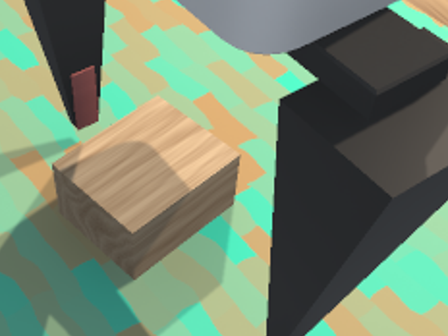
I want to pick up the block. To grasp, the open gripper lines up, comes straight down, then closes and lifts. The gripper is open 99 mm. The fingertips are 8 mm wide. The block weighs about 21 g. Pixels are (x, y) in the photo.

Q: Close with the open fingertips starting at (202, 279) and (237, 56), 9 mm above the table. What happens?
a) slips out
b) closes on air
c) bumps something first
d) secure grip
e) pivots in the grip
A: a
